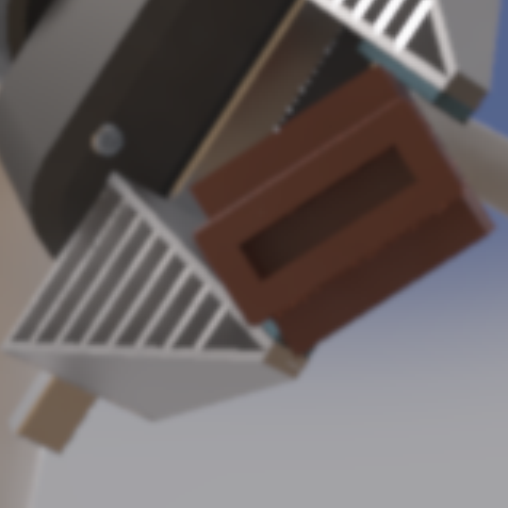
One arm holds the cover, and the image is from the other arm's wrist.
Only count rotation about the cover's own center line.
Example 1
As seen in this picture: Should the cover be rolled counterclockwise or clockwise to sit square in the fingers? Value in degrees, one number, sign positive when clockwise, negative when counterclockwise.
-23
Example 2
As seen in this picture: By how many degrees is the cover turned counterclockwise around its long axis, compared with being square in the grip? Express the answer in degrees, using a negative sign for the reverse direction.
-23
